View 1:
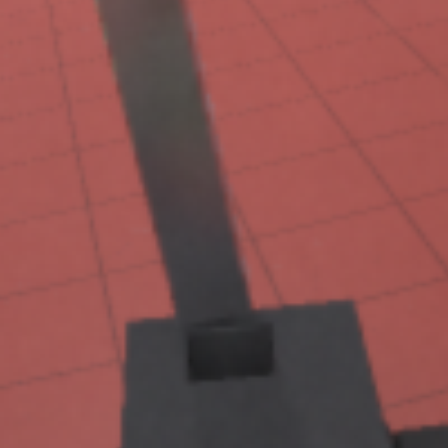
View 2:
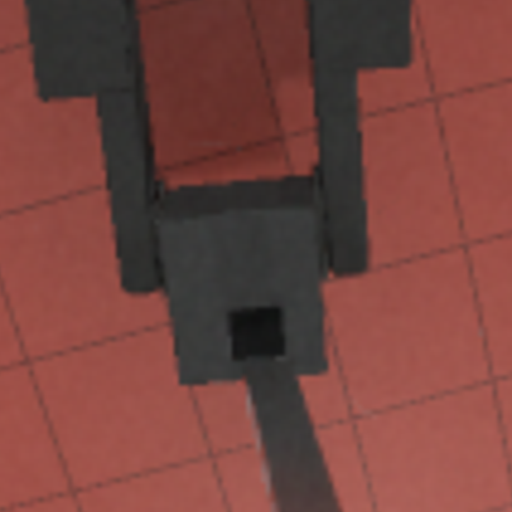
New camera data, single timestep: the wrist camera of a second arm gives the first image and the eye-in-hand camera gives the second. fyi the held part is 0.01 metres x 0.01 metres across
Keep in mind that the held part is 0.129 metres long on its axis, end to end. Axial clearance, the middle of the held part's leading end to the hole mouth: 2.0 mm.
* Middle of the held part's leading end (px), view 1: (213, 297)
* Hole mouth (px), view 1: (231, 351)
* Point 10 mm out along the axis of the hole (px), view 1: (224, 285)
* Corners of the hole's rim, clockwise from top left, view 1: (188, 332), (270, 324), (276, 372), (189, 380)
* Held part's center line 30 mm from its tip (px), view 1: (165, 95)
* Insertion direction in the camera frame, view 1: [0.09, 0.92, 0.38]
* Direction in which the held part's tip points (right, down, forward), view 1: [0.19, 0.89, 0.41]
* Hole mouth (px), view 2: (257, 334)
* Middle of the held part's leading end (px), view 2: (269, 383)
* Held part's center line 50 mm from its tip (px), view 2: (300, 494)
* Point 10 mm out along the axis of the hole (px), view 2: (256, 353)
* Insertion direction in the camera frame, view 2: [-0.03, -0.37, 0.93]
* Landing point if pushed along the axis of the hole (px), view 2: (269, 379)
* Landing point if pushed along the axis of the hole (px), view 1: (215, 310)

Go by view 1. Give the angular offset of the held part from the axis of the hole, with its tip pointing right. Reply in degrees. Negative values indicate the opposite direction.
6

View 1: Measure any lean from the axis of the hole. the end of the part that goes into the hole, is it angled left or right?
right

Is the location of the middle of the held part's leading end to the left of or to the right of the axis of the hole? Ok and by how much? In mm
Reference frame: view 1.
Left, 1.4 mm

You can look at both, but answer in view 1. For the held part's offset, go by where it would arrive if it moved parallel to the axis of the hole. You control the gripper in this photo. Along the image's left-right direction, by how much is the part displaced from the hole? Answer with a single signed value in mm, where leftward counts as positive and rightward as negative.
+1.4 mm

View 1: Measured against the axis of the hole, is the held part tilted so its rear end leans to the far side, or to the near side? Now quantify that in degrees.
Near side, 1 deg

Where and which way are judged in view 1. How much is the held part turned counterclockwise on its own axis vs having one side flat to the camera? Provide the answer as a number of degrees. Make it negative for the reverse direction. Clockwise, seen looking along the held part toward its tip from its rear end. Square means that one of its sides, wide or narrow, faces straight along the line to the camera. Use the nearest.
-5

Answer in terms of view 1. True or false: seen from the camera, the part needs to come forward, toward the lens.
True

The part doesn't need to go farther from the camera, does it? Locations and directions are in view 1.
No, it doesn't.
